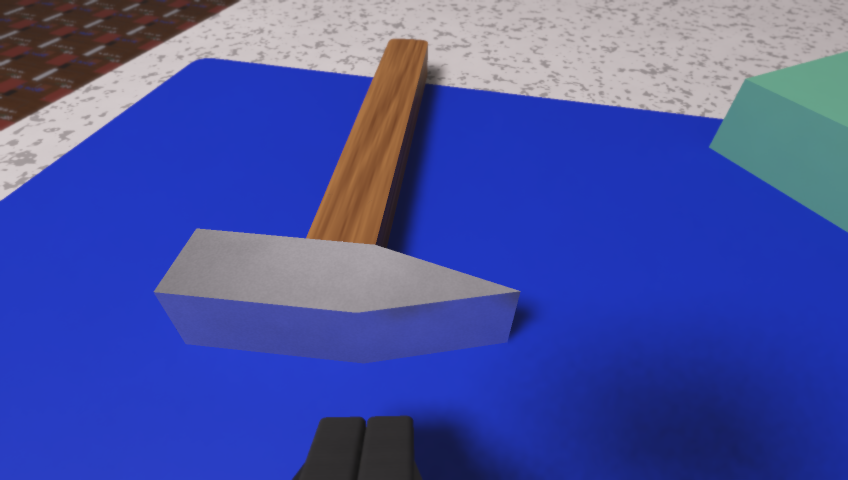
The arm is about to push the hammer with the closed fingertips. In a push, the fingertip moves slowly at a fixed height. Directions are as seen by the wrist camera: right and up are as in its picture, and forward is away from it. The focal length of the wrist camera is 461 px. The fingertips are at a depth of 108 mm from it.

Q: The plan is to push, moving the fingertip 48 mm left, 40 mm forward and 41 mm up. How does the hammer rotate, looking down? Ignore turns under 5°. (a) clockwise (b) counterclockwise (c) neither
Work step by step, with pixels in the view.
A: The push goes from (367, 443) to (232, 261).
In the view, it goes mostly up.
The center of mass is at (327, 273). Projected to the push's height, it's at (323, 255).
The push's line passes left of the center of mass.
Pushing up, left of the center of mass, turns it clockwise.
Answer: a
